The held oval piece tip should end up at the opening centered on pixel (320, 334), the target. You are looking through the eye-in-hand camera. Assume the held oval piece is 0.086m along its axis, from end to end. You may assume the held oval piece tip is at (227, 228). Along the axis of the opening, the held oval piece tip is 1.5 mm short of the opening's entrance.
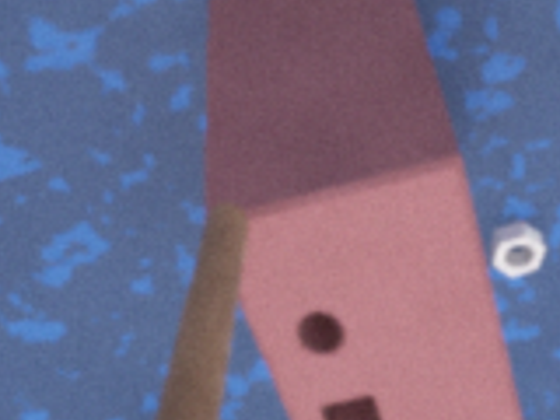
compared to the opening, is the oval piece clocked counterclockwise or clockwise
clockwise
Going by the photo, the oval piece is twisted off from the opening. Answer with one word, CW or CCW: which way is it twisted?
CW
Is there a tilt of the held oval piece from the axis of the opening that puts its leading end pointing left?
no
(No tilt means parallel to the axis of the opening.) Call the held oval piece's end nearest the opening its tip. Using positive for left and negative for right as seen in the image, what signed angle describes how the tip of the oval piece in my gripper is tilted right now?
-3.8°
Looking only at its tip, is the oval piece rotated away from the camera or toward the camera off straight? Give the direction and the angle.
Away from the camera, 16.1°
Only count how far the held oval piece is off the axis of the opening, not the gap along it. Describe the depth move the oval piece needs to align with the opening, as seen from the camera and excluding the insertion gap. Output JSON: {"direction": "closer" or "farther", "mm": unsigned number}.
{"direction": "farther", "mm": 22}
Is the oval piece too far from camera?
No
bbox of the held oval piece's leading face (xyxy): [205, 201, 248, 255]
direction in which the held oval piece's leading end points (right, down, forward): [0.00, -0.36, 0.93]
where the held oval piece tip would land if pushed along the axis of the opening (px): (226, 221)
